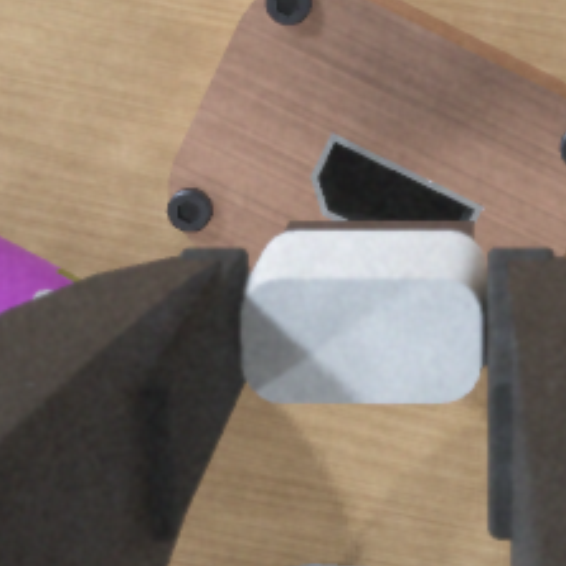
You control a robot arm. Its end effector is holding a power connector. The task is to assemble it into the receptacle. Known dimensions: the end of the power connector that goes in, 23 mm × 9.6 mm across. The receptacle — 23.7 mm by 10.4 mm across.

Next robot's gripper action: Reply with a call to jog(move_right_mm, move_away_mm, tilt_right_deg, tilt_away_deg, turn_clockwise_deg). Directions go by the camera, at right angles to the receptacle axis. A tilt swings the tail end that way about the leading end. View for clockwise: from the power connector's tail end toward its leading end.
jog(-1.0, 4.4, -1, 2, 27)
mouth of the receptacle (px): (390, 204)
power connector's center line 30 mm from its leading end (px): (361, 339)
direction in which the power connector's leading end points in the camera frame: [-0.02, -0.18, 0.98]
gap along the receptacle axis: 38 mm
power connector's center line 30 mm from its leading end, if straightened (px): (356, 347)
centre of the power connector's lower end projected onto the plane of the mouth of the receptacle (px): (404, 179)
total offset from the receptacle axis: 5 mm
